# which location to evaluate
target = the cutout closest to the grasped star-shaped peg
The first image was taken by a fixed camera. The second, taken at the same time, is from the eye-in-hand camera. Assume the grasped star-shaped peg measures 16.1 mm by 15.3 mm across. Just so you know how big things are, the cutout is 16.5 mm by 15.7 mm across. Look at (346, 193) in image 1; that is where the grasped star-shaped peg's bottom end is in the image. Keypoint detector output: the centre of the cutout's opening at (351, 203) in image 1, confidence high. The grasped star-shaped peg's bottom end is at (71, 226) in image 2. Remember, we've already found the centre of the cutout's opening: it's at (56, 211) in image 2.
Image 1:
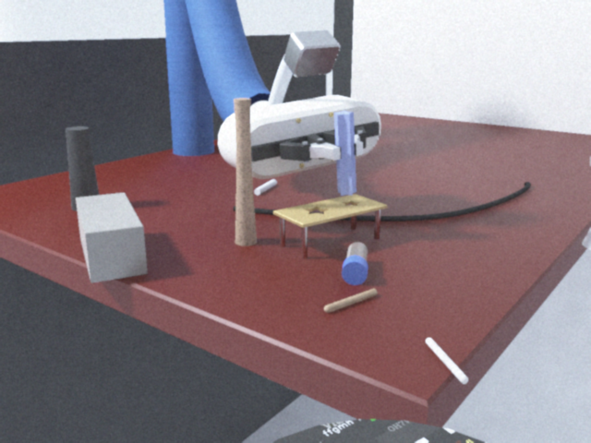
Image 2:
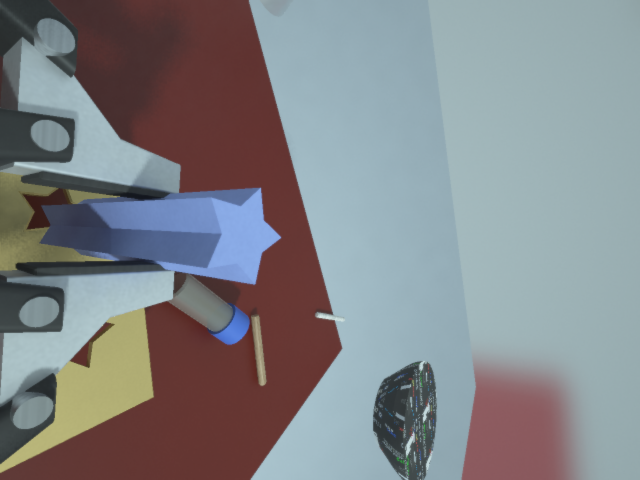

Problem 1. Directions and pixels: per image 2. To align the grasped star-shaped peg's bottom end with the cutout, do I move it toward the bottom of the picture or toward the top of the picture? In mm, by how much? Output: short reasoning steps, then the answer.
Tip at (71, 226), cutout at (56, 211)
Gap along the axis ≈ 10.1 mm
Pushed straight in, it lands at (58, 228)
Its miss has a component of 17.8 px toward the bottom of the picture
Scale that way ≈ 3.51 px/mm
Offset = 17.8 / 3.51 = 5.1 mm
Answer: Up, 5.1 mm
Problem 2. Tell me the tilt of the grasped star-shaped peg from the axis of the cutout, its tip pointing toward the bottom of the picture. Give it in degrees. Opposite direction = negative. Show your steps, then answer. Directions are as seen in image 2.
Tip at (71, 226)
50 mm back along its center line: (173, 231)
If it were straight, that would be at (171, 208)
The difference has a component of 22.7 px toward the bottom of the picture
At about 5.27 px/mm, that's 22.7 / 5.27 = 4.3 mm
Its tail end leans asin(4.3 / 50) = 5° that way, so its tip points toward the top of the picture
Answer: -5
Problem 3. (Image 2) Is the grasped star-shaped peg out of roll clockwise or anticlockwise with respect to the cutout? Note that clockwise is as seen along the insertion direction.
Clockwise
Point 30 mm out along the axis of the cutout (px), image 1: (352, 169)
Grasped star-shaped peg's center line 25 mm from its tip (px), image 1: (345, 165)
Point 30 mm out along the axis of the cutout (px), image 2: (99, 199)
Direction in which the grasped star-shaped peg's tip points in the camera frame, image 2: [-0.84, -0.05, 0.54]
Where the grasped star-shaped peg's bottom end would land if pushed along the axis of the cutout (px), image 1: (346, 204)
